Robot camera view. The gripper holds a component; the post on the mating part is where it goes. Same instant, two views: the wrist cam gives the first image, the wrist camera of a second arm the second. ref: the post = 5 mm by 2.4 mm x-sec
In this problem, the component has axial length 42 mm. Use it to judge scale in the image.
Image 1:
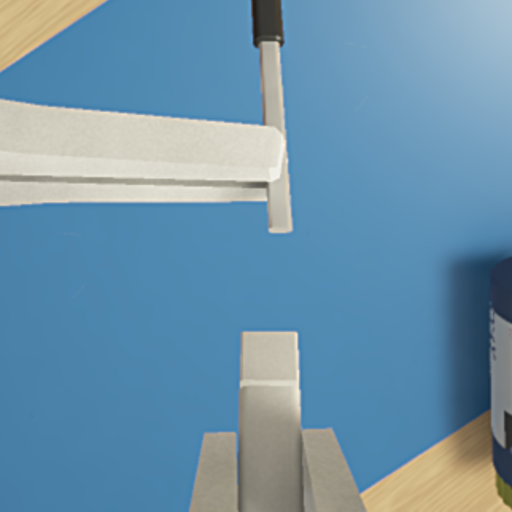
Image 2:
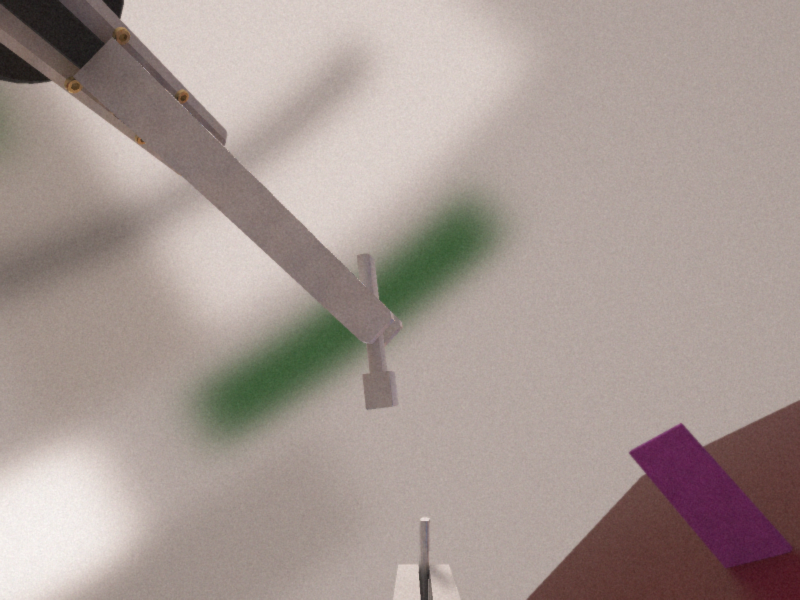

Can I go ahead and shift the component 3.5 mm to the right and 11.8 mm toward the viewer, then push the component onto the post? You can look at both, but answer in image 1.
Not yet. That move goes the wrong way. Swing the component's back end 8° away from the viewer, pivoting on its leading end. Move the component 3.5 mm to the right and 11.8 mm away from the viewer. Then guide it straight on.
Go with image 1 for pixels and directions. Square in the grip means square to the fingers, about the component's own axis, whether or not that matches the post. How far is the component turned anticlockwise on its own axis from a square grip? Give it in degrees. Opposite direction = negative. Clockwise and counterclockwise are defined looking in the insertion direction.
0
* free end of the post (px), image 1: [280, 229]
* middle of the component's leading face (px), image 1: [268, 341]
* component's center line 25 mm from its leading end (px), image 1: [270, 483]
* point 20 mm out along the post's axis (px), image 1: [286, 320]
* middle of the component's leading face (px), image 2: [382, 407]
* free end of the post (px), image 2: [424, 519]
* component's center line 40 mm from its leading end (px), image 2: [366, 264]
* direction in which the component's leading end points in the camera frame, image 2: [0.12, 0.98, -0.16]
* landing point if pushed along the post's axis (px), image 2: [379, 519]
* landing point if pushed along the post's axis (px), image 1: [261, 201]
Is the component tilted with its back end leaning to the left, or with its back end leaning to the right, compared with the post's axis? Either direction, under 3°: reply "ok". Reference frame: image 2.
left
